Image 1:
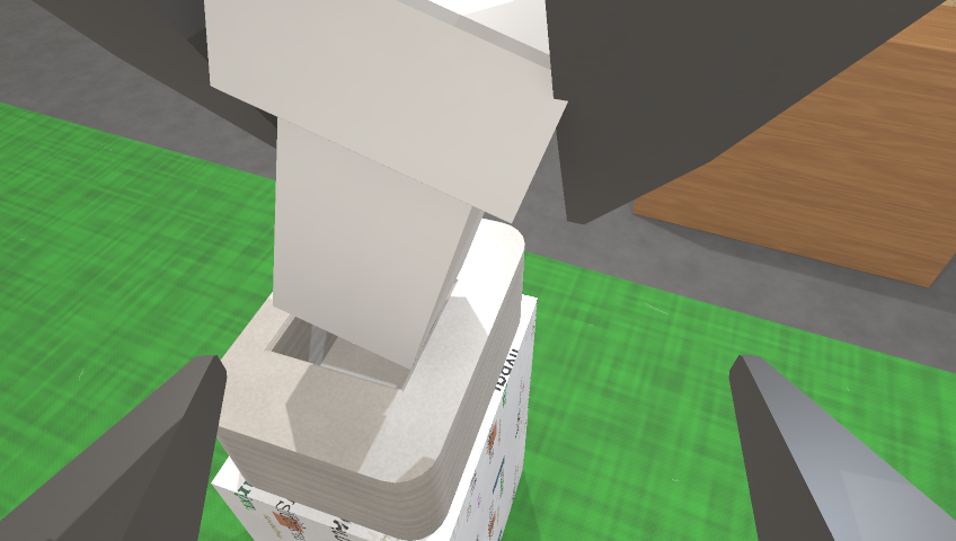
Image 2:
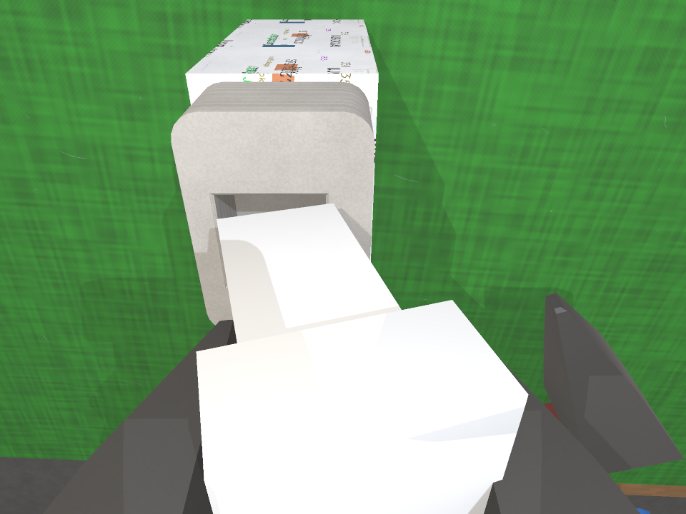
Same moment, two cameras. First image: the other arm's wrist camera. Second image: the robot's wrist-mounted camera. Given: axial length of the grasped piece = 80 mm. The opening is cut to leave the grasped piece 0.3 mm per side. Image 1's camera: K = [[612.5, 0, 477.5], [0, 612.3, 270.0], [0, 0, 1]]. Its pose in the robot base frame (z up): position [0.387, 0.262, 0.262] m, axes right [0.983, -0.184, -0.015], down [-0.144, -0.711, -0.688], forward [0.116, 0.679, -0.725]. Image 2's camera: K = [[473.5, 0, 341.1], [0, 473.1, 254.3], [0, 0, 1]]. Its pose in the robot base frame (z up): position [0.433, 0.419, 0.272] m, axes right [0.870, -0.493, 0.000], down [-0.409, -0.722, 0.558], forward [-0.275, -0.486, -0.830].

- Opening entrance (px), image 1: [365, 313]
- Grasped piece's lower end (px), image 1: [374, 285]
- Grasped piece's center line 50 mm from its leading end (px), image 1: [415, 110]
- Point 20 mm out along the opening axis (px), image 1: [352, 255]
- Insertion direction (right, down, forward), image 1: [0.02, 0.69, 0.73]
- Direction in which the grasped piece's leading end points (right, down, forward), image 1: [-0.27, 0.61, 0.75]
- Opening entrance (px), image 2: [273, 243]
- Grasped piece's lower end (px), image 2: [280, 260]
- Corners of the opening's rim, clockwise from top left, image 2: [213, 196], [325, 196], [327, 285], [228, 285]
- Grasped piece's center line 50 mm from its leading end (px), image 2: [325, 386]
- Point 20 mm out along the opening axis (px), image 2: [265, 282]
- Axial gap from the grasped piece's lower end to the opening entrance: 1.03 cm
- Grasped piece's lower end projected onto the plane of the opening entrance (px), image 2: [284, 241]
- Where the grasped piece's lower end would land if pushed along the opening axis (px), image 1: [380, 313]
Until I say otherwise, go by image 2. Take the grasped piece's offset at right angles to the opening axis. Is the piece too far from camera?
No
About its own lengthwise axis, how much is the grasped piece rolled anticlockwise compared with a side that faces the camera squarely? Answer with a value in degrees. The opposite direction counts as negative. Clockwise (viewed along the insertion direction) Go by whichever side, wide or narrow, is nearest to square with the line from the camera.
-12
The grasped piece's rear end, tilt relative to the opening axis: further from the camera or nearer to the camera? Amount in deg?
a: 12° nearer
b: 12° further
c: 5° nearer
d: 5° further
c
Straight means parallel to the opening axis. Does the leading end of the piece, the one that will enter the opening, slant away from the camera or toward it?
away
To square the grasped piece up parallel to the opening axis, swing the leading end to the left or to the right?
Right
